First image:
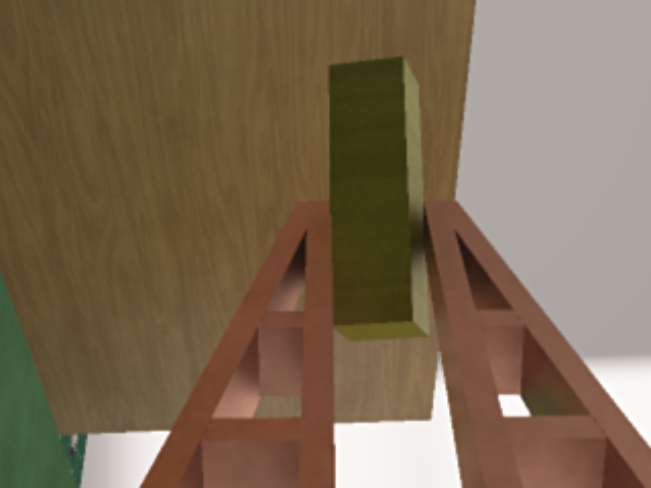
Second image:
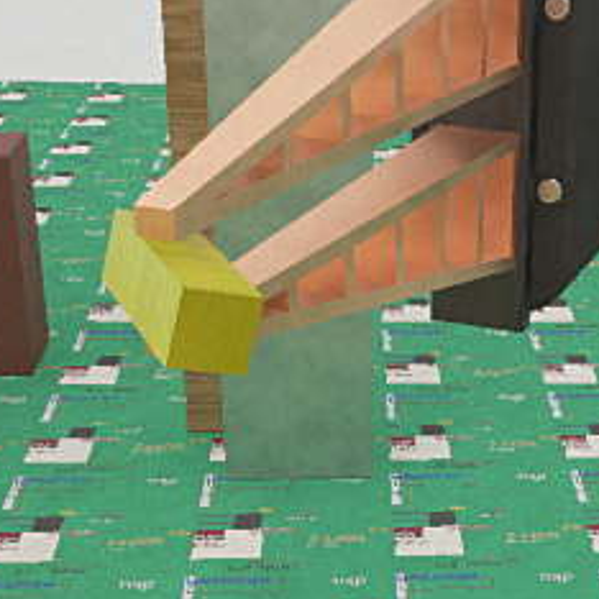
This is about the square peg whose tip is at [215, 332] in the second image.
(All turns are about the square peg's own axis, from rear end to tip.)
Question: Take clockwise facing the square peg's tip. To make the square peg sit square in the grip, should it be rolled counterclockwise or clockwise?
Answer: Counterclockwise
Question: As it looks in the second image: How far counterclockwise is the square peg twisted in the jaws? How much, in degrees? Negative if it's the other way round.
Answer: -16
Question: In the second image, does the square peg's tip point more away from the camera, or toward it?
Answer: Toward
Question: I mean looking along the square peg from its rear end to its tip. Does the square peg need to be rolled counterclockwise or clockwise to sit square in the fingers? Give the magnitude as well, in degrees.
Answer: Clockwise, 16°
